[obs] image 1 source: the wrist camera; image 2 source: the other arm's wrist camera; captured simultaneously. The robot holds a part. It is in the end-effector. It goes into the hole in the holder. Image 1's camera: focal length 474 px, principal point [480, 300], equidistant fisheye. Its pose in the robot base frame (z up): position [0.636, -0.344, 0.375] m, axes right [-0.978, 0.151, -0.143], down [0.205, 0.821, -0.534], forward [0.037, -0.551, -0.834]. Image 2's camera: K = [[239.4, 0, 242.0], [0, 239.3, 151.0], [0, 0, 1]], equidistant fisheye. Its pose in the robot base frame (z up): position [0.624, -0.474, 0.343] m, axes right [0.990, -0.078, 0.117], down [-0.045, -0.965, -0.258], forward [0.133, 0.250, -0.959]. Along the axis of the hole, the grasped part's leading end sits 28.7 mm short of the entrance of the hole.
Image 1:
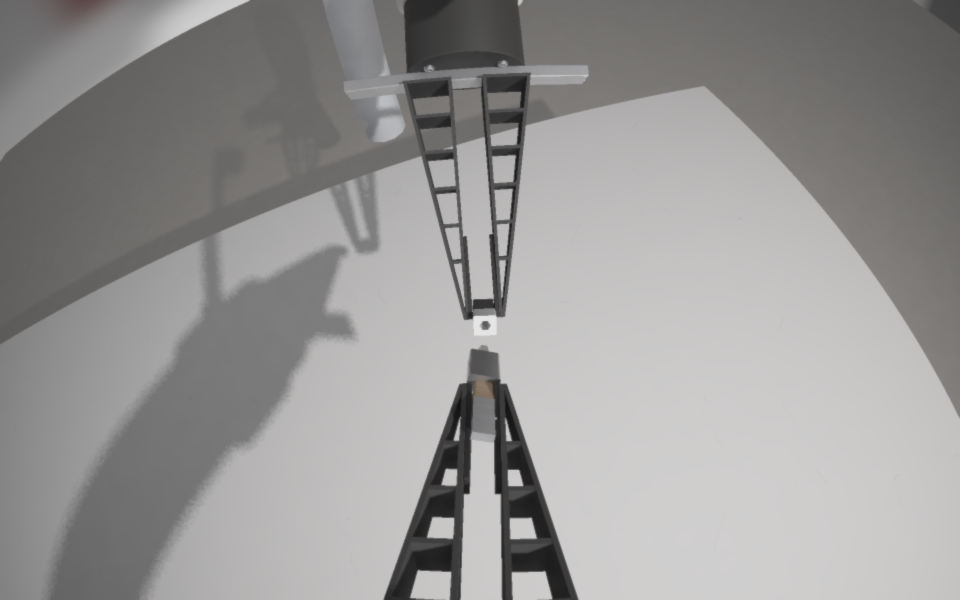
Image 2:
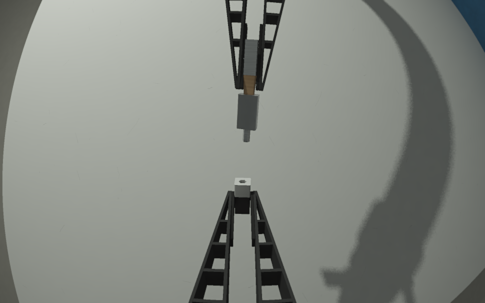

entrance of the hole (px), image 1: [485, 325]
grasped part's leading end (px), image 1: [483, 349]
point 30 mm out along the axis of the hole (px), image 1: [488, 354]
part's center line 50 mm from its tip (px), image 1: [483, 418]
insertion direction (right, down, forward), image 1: [-0.03, -0.33, 0.94]
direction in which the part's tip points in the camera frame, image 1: [0.01, -0.33, 0.94]
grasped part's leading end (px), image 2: [246, 141]
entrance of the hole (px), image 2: [242, 181]
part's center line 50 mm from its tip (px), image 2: [251, 56]
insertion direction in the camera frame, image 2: [-0.01, 0.93, 0.38]
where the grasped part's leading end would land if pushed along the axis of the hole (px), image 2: [245, 182]
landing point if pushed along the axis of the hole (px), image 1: [480, 322]
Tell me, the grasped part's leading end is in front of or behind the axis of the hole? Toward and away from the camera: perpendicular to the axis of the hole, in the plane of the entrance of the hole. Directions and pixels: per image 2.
in front
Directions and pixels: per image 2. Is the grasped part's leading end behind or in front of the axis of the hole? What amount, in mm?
in front, 1.7 mm
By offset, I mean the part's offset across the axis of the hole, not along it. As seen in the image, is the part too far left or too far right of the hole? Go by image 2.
Too far right
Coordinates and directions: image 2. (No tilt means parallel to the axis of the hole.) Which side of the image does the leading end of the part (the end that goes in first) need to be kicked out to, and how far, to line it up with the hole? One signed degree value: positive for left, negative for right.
-2°
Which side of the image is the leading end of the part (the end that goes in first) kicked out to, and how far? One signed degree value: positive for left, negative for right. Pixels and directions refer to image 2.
2°
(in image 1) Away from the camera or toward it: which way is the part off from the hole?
toward
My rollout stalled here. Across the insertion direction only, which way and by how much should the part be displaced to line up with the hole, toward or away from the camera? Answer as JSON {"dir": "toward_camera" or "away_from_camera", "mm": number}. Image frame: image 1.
{"dir": "away_from_camera", "mm": 1.8}
